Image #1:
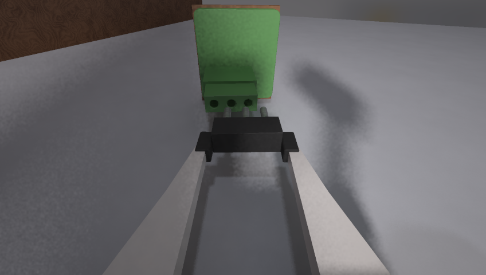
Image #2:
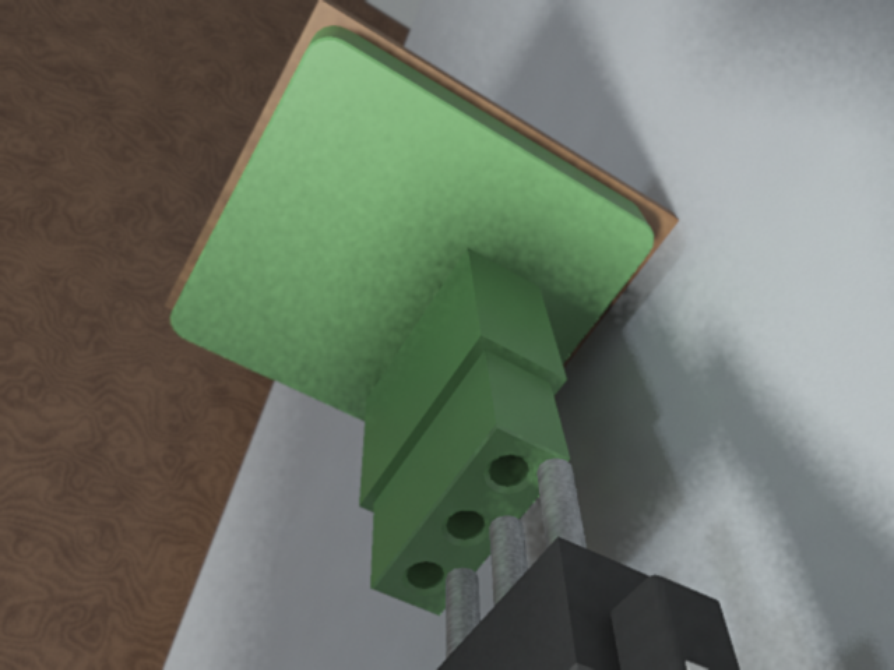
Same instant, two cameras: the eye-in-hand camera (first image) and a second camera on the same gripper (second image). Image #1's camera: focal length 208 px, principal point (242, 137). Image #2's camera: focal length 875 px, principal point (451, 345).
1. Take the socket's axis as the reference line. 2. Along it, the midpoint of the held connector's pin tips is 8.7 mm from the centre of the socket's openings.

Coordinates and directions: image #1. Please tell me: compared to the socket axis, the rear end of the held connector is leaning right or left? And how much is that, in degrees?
left, 4°

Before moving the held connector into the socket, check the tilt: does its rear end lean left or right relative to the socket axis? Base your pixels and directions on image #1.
left

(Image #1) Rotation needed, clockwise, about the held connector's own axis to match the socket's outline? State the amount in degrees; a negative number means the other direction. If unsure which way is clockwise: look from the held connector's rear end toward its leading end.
1

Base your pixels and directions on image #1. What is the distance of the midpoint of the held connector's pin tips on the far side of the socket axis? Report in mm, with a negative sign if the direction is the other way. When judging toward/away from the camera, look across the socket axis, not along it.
1.4

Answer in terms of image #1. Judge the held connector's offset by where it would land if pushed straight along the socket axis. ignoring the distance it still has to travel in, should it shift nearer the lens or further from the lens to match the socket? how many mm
nearer the lens, 1.4 mm

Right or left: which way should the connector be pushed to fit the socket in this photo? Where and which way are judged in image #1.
It should be pushed to the left.

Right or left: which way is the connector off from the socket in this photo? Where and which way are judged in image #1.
It's off to the right.

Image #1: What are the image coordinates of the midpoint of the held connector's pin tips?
(245, 109)

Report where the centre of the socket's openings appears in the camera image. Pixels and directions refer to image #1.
(231, 103)

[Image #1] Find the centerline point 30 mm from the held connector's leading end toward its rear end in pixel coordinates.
(246, 136)

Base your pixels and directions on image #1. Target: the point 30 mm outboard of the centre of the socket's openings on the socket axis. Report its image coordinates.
(233, 127)

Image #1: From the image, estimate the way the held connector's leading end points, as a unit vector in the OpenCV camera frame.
[-0.01, -0.59, 0.81]

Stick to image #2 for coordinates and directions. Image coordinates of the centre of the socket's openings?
(466, 528)

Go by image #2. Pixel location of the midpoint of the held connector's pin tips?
(506, 527)

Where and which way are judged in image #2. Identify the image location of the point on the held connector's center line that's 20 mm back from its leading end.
(515, 648)

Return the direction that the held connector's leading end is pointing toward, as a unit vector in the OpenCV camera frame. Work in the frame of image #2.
[0.00, -0.55, 0.83]

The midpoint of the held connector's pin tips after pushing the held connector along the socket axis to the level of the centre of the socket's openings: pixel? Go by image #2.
(500, 487)

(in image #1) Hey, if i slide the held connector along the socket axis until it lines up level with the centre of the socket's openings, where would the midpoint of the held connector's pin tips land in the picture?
(244, 103)

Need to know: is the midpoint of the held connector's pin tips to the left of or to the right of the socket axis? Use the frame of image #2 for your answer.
right
